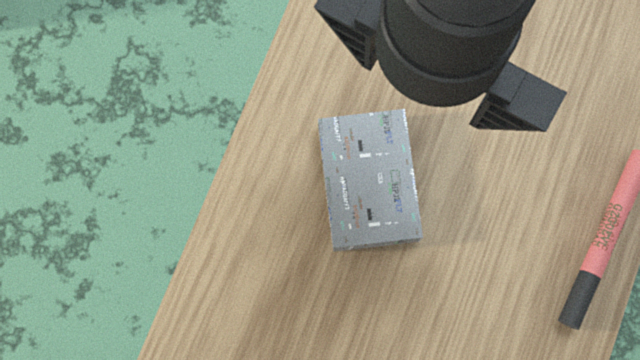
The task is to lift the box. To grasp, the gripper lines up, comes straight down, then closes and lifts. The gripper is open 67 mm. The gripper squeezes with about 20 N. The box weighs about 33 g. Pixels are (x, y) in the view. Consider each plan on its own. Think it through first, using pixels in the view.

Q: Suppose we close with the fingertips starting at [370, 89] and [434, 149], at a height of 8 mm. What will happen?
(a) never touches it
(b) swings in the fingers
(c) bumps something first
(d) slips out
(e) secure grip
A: Way in: clear.
The fingers overlap it by 13 mm from their tips.
They meet a corner or a slope.
That's too steep for friction to hold.
Answer: d

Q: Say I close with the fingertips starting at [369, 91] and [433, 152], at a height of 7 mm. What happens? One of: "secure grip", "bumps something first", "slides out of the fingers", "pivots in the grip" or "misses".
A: Way in: clear.
The fingers overlap it by 14 mm from their tips.
They meet a corner or a slope.
That's too steep for friction to hold.
Answer: slides out of the fingers
